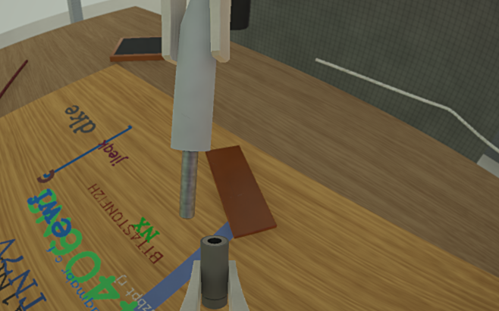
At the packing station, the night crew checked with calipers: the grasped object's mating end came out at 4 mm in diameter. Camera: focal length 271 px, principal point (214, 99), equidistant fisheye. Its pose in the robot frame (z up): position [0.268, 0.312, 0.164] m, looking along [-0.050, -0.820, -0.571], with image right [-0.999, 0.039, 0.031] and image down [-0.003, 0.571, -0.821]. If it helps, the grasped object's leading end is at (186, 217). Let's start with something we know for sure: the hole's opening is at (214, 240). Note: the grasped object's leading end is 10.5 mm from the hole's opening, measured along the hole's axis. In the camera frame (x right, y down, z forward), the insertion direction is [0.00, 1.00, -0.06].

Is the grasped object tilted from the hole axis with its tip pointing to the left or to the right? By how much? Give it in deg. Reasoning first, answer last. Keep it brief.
Tip at (186, 217)
50 mm back along its center line: (199, 21)
If it were straight, that would be at (186, 21)
The difference has a component of 13.1 px to the right
At about 3.92 px/mm, that's 13.1 / 3.92 = 3.3 mm
Its back end leans asin(3.3 / 50) = 4° that way, so its tip points to the left
So: 4° left

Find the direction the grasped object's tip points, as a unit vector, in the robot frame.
[0.07, 0.61, -0.79]

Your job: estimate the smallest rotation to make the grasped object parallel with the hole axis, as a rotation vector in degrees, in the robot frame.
[1, 3, 2]

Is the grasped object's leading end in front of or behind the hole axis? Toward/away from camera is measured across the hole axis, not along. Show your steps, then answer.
Tip at (186, 217), hole at (214, 240)
Gap along the axis ≈ 10.5 mm
Pushed straight in, it lands at (187, 252)
Its miss has a component of 11.4 px toward the viewer
Scale that way ≈ 1.59 px/mm
Offset = 11.4 / 1.59 = 7.2 mm
So: in front

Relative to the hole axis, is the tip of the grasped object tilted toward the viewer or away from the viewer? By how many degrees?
1° away
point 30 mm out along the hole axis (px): (214, 139)
